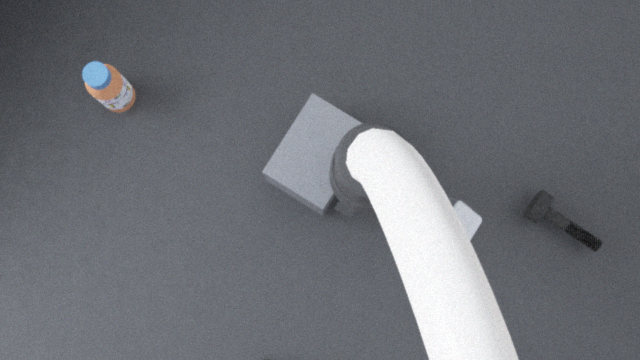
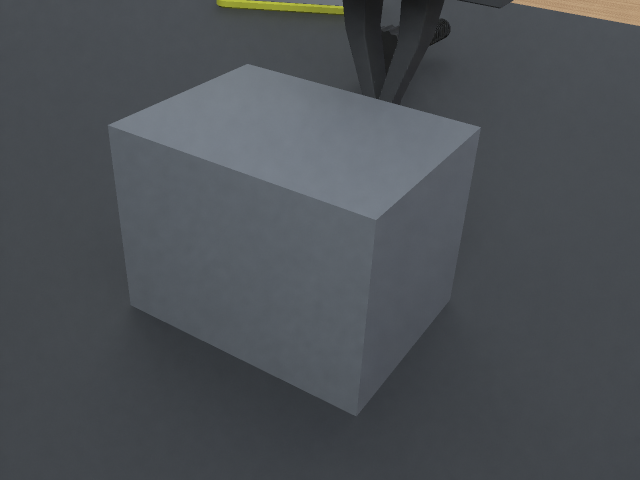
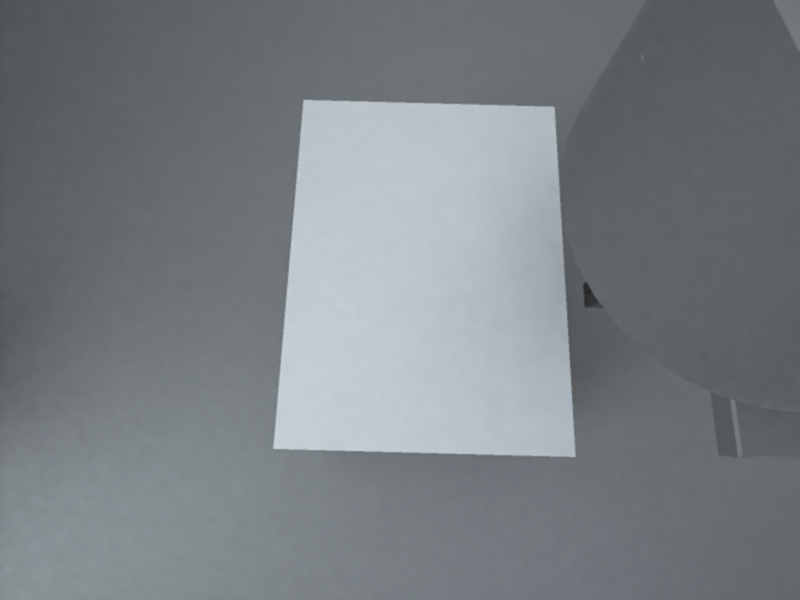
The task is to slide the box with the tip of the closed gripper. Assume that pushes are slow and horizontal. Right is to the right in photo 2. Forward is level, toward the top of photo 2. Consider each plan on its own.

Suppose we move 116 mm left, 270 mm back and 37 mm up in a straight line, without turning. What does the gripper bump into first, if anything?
The box

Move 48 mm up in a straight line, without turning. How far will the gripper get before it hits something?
All the way

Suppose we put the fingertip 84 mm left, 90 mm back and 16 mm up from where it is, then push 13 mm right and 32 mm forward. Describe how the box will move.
It slides, and turns clockwise by about 15° (seen from above).
